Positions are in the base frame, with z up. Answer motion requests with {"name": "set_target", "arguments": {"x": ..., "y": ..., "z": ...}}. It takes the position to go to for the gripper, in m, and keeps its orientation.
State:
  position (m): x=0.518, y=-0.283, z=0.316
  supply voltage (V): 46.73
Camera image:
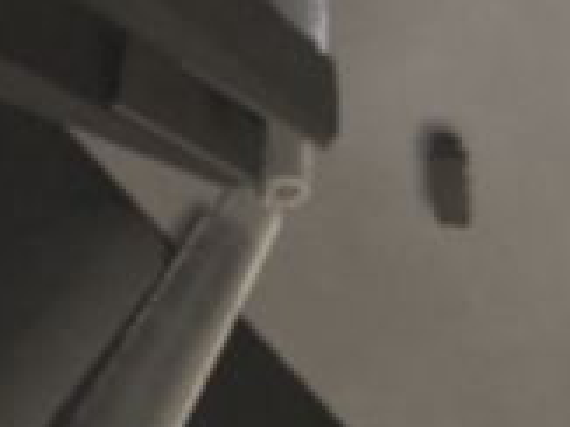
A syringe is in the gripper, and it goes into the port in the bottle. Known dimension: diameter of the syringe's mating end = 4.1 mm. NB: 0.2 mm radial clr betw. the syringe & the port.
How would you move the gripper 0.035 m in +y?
{"name": "set_target", "arguments": {"x": 0.518, "y": -0.248, "z": 0.316}}
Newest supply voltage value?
46.73 V
